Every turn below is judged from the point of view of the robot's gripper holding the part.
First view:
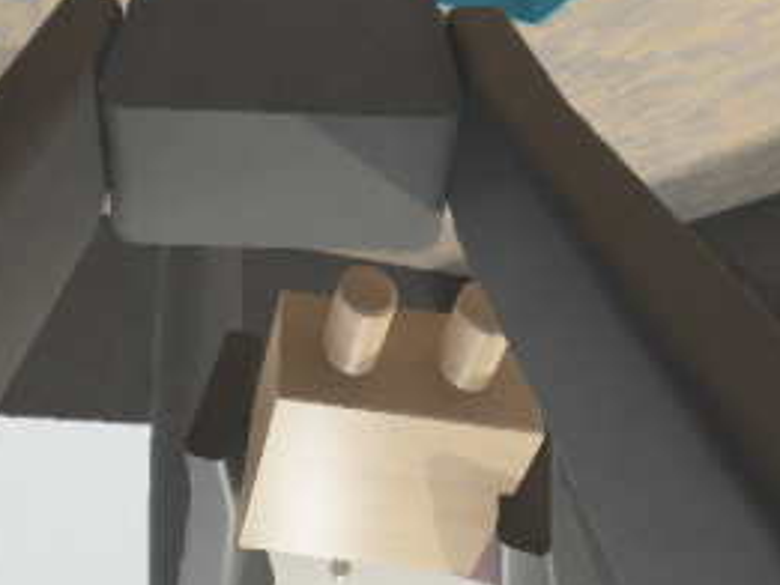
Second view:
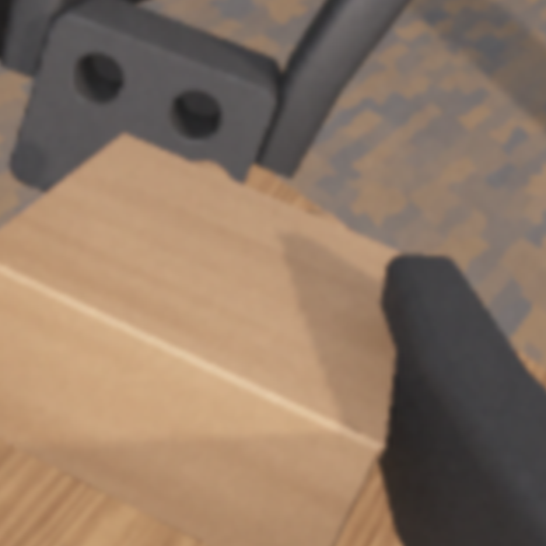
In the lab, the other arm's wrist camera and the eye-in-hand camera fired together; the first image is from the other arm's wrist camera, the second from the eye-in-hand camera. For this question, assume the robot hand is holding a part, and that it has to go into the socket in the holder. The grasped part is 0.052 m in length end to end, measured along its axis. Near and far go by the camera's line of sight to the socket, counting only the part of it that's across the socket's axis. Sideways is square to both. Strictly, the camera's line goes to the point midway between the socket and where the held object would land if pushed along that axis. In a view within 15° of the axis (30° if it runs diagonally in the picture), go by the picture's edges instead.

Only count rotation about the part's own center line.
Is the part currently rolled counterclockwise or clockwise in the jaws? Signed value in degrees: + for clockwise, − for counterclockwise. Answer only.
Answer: 16
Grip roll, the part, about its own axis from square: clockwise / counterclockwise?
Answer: Clockwise
